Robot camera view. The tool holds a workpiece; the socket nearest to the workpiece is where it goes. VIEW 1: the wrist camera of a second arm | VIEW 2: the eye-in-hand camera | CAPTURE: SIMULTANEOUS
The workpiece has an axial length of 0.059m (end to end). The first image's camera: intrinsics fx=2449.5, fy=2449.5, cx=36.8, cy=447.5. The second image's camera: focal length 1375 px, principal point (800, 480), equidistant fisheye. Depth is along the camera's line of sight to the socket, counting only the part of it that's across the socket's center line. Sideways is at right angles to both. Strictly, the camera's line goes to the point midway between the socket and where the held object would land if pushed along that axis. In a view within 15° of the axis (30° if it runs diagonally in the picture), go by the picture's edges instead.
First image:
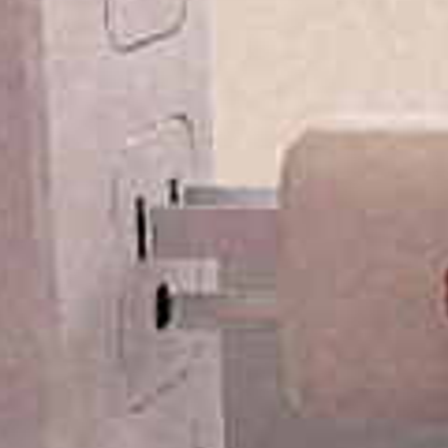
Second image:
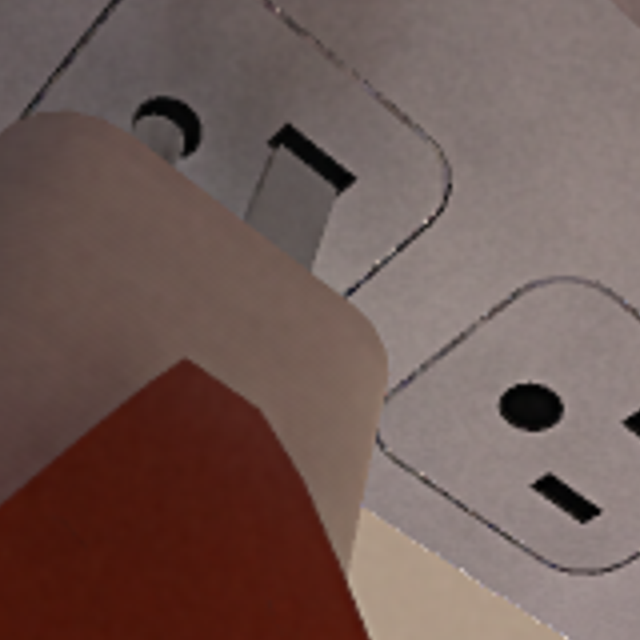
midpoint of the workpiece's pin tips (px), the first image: (171, 262)
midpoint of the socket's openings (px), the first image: (160, 260)
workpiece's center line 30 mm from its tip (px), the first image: (414, 268)
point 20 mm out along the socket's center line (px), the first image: (319, 264)
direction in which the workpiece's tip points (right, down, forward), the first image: [-0.93, -0.05, 0.37]
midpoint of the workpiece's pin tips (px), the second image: (212, 178)
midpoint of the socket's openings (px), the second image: (220, 170)
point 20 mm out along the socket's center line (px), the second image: (154, 321)
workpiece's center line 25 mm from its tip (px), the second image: (125, 378)
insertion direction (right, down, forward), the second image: [-0.07, -0.71, 0.70]
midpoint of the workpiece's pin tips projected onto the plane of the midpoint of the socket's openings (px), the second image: (217, 169)
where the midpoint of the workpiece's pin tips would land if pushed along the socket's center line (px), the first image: (160, 262)

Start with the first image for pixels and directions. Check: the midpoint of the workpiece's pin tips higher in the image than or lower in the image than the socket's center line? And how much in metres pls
0.000 m

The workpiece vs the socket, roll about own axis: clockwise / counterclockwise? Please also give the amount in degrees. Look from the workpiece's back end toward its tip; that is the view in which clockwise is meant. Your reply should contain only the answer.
0°

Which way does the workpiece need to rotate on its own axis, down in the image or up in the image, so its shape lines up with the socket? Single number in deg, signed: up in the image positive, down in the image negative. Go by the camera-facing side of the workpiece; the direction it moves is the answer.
0

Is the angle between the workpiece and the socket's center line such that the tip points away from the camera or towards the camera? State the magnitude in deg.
0°

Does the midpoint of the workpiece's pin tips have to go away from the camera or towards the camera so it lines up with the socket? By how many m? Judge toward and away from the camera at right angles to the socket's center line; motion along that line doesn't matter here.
0.000 m
